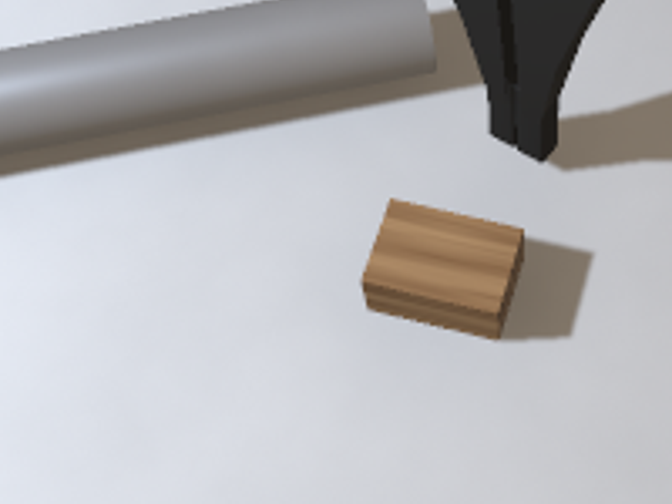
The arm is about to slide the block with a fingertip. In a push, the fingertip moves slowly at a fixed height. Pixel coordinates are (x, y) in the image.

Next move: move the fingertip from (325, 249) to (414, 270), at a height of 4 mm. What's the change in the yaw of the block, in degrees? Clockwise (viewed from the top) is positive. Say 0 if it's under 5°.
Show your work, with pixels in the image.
In the image, it goes mostly right.
The center of mass is at (444, 269). Projected to the push's height, it's at (445, 278).
The push's line passes through the center of mass.
Pushing right, through the center of mass, slides it with almost no turn.
Answer: 0
